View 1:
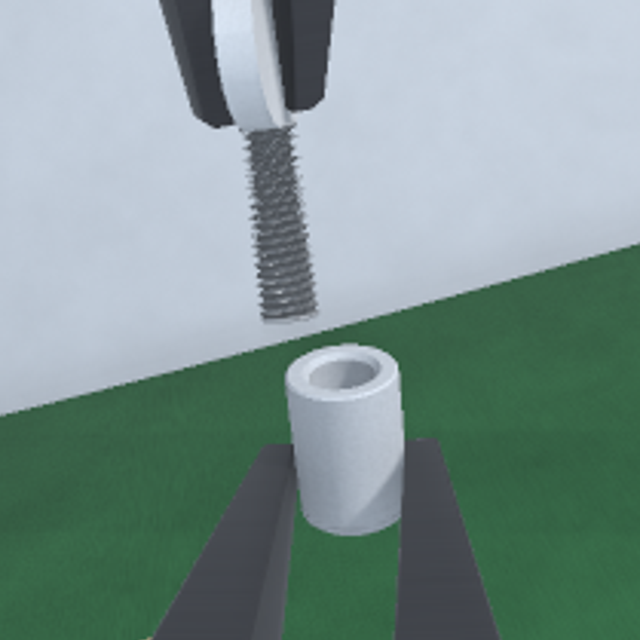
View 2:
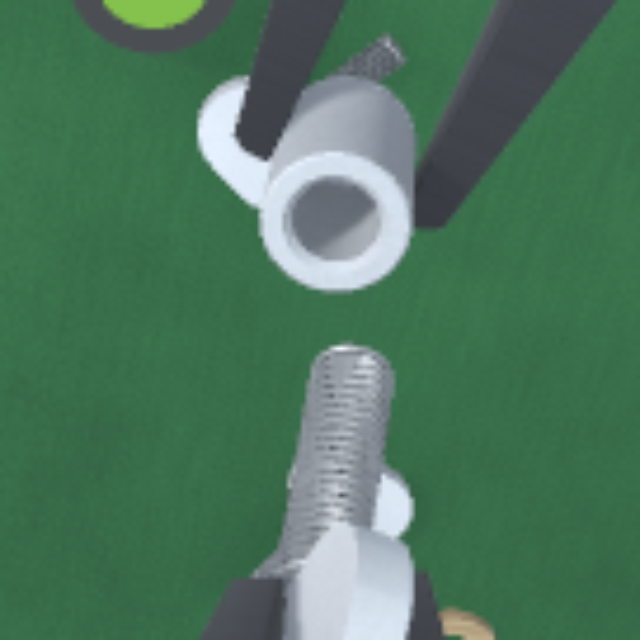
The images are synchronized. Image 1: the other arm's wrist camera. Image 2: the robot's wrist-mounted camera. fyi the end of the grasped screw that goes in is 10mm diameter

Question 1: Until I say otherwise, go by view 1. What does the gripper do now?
Swing the grasped screw's tail end 18° toward the camera, pivoting on its leading end. Shift the grasped screw 7.1 mm right and 16.8 mm toward the camera. Then slide it straight in.
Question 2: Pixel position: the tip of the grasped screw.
[290, 318]
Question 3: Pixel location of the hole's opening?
[341, 370]
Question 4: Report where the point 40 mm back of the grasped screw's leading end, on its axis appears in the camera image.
[262, 74]
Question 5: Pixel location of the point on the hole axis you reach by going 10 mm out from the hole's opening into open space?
[335, 311]
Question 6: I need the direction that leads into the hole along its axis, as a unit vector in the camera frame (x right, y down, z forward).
[0.06, 0.94, 0.35]
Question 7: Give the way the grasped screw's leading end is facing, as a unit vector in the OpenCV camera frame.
[0.11, 0.99, 0.05]
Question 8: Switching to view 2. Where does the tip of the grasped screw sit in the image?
[353, 371]
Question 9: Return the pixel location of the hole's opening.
[335, 224]
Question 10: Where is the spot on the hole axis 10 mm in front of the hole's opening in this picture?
[330, 263]
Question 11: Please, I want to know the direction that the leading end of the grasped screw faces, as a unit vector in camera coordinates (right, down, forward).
[0.07, -0.64, 0.76]
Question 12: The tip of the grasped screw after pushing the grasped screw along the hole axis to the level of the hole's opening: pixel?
[354, 365]
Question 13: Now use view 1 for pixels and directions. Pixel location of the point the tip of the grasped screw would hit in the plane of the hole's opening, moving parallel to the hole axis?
[291, 326]
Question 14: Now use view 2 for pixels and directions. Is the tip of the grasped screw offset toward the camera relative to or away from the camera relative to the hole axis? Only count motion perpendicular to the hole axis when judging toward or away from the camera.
away
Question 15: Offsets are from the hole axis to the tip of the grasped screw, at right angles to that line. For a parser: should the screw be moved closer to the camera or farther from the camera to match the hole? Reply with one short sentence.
It should be moved closer to the camera.
